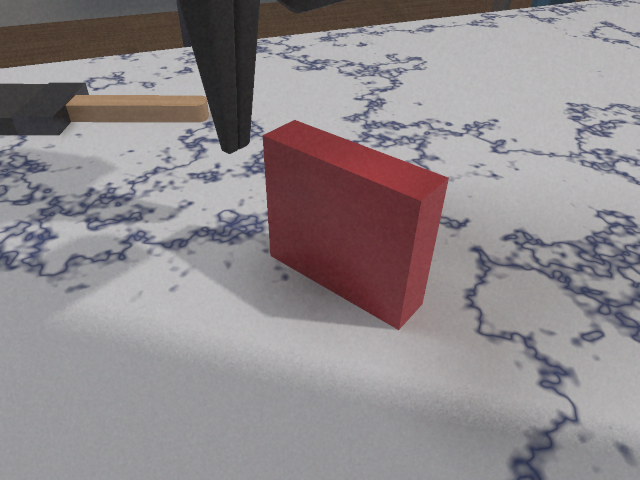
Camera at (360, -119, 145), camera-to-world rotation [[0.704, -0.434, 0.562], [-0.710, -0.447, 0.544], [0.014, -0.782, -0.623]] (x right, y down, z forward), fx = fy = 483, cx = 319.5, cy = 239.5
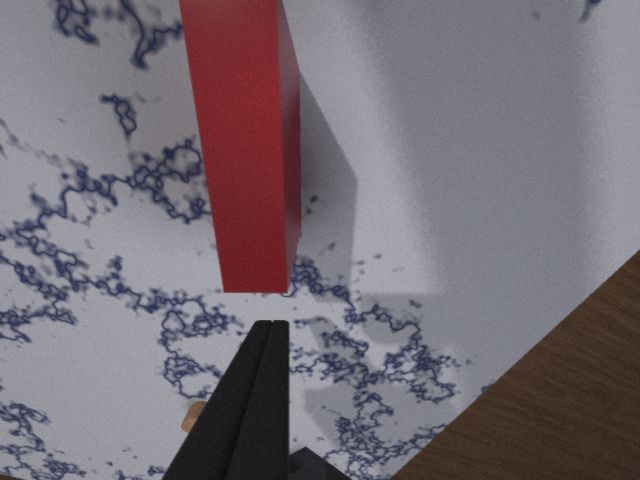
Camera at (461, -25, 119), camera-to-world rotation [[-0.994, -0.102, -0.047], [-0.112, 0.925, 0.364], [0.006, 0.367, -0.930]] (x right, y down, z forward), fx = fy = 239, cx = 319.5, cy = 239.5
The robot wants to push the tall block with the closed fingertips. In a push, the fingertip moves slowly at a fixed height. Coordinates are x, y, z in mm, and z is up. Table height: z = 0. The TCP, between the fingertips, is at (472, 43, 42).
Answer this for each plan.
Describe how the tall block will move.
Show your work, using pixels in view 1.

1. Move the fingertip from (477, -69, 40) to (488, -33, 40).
Center of mass: (345, 223)
Path: (458, 265) to (392, 206)
Looking along the push, its line passes 14 mm right of the center of mass.
Pushing on the right turns it counterclockwise.
Answer: It slides, and turns counterclockwise by about 5° (seen from above).
